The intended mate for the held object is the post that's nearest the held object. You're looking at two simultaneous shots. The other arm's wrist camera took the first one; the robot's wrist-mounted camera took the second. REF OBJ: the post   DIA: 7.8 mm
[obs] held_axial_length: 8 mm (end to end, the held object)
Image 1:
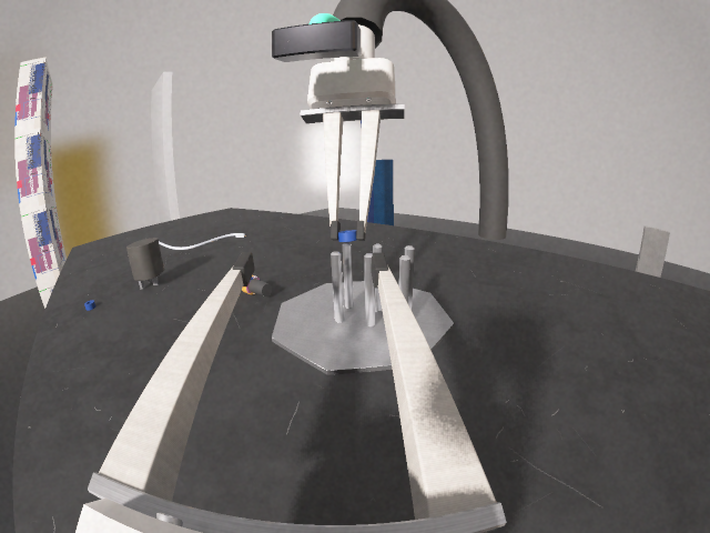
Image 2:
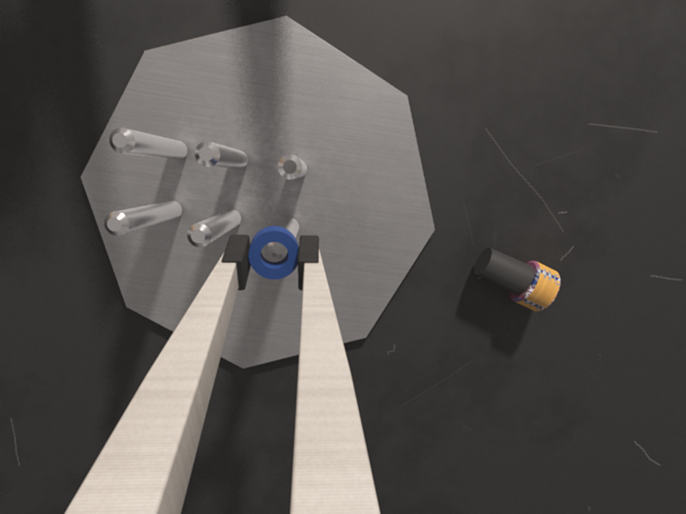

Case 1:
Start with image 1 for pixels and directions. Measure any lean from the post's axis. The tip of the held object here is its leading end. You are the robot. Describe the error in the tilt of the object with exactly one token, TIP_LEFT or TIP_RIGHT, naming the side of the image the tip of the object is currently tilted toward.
TIP_RIGHT

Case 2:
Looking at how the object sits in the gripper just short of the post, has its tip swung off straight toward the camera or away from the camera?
Its tip has swung 6° toward the camera.

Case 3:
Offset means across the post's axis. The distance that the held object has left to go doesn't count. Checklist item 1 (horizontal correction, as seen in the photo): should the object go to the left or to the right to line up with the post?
Left

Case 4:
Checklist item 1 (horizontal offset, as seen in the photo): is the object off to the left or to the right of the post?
Right

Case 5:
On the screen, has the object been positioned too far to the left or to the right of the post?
It has been positioned too far to the right.
